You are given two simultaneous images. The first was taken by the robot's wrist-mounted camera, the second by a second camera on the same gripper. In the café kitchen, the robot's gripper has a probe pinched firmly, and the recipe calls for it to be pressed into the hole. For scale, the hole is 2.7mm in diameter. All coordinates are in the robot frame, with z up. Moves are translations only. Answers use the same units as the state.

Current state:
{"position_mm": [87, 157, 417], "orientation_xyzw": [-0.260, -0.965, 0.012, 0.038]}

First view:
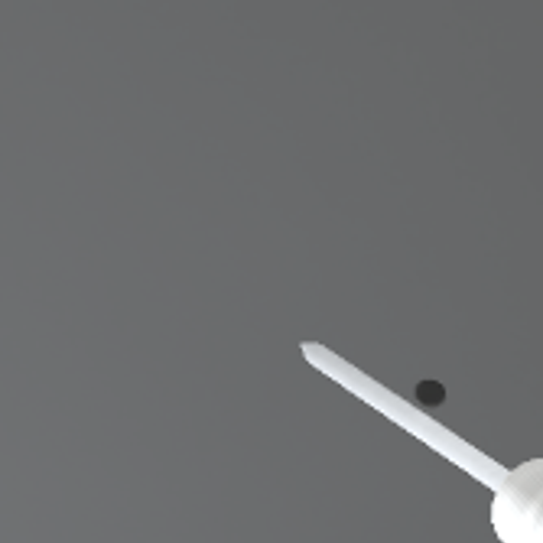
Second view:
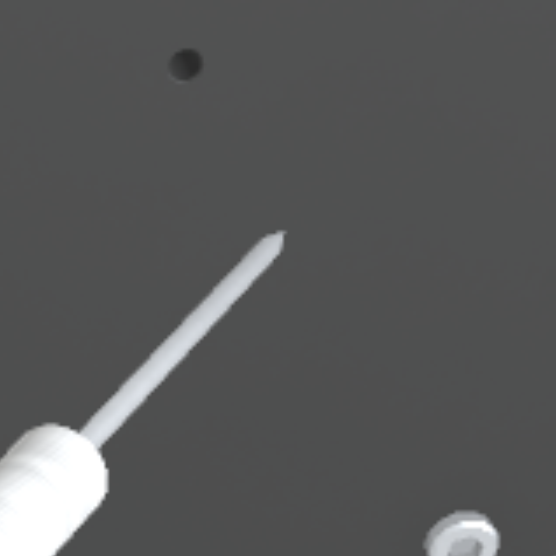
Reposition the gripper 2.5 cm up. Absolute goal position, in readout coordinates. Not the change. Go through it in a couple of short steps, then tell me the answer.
Now at [87, 157, 417]
Move by [0, 0, 25]
x: 87 + 0 = 87
y: 157 + 0 = 157
z: 417 + 25 = 442
Answer: [87, 157, 442]

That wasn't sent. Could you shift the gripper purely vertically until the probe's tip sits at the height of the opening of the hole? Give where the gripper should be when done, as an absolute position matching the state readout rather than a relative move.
[87, 157, 407]
